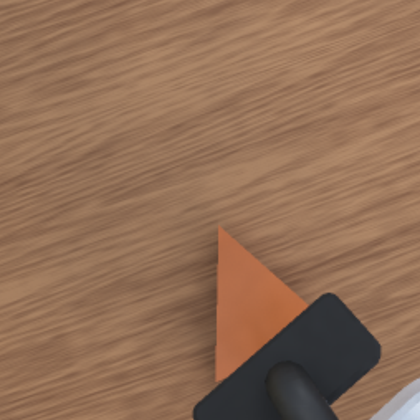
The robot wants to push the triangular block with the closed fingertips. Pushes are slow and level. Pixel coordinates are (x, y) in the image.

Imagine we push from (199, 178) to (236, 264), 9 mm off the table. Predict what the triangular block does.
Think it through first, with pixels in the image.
In the image, it goes mostly down.
The center of mass is at (256, 311).
The push's line passes through the center of mass.
Pushing down, through the center of mass, slides it with almost no turn.
Answer: It slides along with almost no turn.
